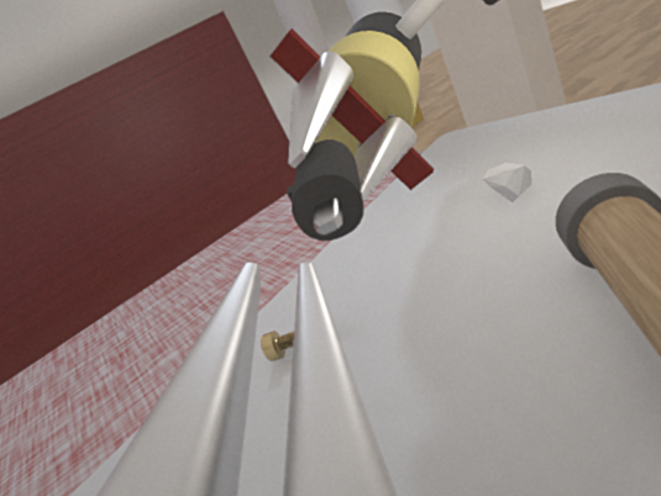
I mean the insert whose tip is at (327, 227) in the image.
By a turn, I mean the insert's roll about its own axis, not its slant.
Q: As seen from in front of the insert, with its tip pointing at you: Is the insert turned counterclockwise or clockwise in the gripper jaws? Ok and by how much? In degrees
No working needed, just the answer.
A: 22.0 degrees clockwise

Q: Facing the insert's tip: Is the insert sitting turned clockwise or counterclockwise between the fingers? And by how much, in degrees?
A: 22.0 degrees clockwise

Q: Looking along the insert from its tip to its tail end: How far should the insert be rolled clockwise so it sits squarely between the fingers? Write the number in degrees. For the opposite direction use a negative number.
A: -22.0

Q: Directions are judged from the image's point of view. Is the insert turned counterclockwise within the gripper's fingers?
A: no
